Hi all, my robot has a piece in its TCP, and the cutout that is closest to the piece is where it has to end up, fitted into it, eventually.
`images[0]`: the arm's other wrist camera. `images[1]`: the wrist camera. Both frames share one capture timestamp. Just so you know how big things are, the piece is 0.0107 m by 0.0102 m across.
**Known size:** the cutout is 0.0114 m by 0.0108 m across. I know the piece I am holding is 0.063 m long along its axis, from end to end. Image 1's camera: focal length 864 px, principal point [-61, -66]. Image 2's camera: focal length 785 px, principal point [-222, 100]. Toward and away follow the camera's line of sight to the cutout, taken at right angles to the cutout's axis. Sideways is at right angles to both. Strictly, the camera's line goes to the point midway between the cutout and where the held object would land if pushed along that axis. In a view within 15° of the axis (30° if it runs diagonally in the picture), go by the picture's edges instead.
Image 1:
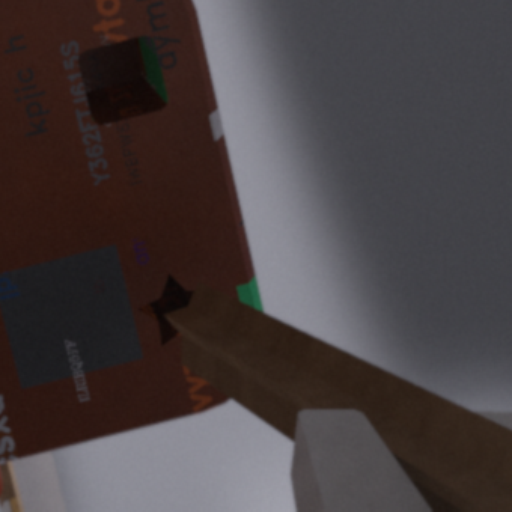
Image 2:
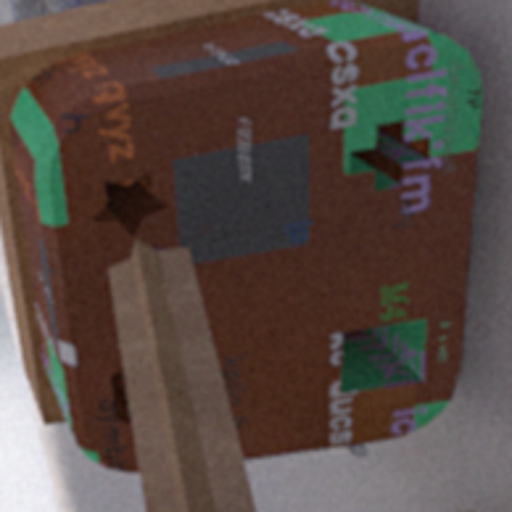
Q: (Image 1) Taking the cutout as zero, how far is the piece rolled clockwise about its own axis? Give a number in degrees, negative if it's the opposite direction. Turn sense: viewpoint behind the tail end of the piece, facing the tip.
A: 15

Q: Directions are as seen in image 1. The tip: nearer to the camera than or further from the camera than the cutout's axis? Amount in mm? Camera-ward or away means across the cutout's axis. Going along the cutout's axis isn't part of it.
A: 3.4 mm nearer

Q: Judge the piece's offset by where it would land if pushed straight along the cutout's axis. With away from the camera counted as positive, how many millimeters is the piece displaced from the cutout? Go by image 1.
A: -3.4 mm

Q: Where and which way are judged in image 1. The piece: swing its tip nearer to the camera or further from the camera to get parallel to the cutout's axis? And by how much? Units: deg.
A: 10° nearer

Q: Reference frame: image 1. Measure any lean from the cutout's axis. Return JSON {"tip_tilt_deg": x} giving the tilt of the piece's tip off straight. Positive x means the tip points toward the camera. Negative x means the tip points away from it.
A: {"tip_tilt_deg": -10}

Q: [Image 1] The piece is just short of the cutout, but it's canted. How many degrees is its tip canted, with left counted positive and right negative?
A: +16°
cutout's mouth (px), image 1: [177, 310]
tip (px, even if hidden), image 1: [199, 324]
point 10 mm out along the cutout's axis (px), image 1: [199, 352]
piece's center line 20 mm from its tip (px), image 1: [283, 372]
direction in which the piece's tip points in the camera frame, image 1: [-0.18, 0.16, 0.97]
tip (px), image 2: [151, 262]
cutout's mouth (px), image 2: [129, 203]
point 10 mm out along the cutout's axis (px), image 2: [157, 239]
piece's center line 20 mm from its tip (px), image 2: [178, 390]
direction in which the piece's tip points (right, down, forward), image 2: [0.21, -0.60, 0.77]
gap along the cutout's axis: 9.6 mm
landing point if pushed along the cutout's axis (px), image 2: [126, 226]
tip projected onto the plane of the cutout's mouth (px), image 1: [177, 286]

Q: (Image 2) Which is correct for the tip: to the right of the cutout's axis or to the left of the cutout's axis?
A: left

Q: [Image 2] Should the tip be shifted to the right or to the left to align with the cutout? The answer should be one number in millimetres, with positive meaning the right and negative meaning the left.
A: 2.4
